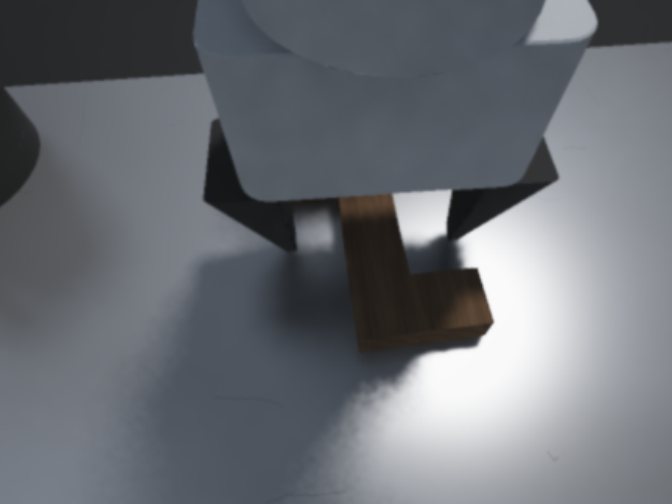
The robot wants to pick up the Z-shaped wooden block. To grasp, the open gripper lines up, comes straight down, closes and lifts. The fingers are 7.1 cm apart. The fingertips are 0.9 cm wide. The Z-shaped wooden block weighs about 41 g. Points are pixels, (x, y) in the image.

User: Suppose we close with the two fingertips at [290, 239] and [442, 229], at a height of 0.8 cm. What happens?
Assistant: It's held firmly, and lifts cleanly.
